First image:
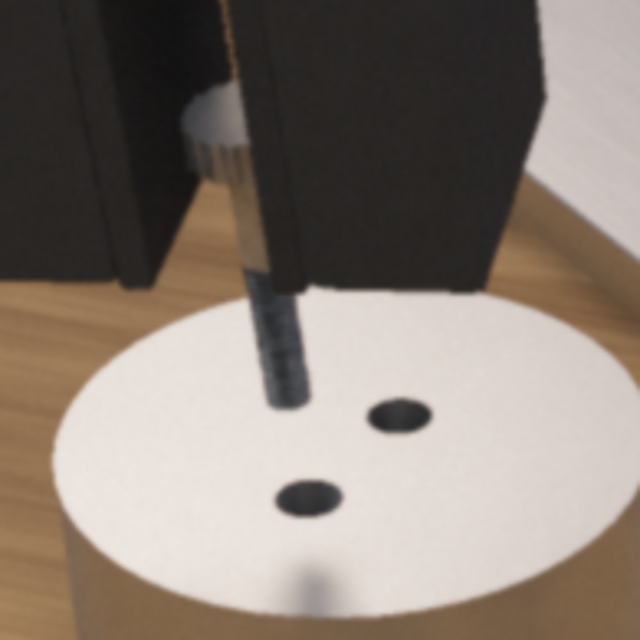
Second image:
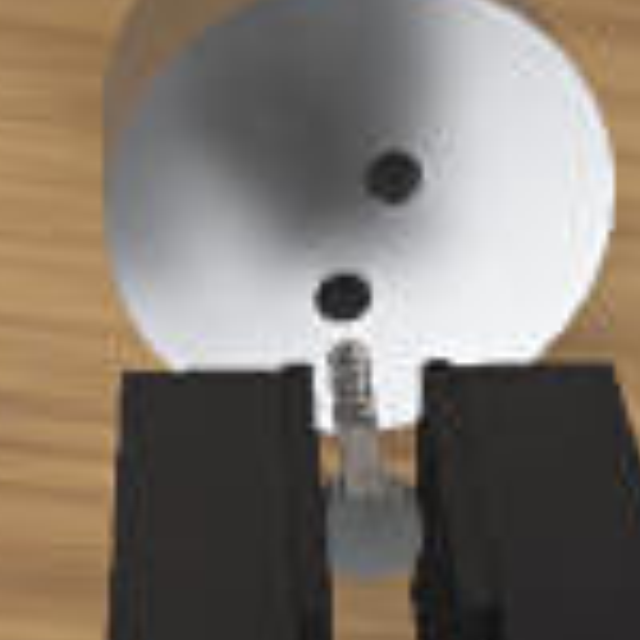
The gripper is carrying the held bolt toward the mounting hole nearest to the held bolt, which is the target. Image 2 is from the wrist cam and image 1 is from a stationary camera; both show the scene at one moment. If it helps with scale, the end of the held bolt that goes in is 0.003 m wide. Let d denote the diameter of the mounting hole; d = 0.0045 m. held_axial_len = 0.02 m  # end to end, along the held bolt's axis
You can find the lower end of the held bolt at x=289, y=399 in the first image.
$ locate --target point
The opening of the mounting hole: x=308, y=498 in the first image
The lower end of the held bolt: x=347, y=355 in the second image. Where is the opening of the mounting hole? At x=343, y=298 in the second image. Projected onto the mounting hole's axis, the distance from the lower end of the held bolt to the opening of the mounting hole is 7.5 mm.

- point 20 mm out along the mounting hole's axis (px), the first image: x=287, y=217
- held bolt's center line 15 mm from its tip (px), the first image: x=254, y=188
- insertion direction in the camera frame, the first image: [0.02, 0.79, 0.62]
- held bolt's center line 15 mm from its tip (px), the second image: x=363, y=487
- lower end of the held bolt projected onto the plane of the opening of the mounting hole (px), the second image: x=335, y=303
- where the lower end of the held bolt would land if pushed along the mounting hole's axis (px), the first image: x=297, y=501

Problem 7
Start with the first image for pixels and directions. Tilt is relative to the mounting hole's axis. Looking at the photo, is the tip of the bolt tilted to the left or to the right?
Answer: To the right.

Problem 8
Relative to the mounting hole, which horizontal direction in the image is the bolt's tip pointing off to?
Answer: Right

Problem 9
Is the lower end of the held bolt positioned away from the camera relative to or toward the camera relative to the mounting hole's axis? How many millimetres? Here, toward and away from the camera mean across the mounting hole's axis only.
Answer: toward, 0.2 mm

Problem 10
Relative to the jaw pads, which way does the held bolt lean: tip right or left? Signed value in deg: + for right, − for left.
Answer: 0

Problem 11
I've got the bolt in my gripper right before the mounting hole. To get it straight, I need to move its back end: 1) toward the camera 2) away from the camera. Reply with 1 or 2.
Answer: 2

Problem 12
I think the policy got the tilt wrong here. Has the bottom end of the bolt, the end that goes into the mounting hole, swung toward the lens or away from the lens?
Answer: away

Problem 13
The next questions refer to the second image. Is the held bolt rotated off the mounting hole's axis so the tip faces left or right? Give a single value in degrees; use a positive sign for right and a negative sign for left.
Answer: 4
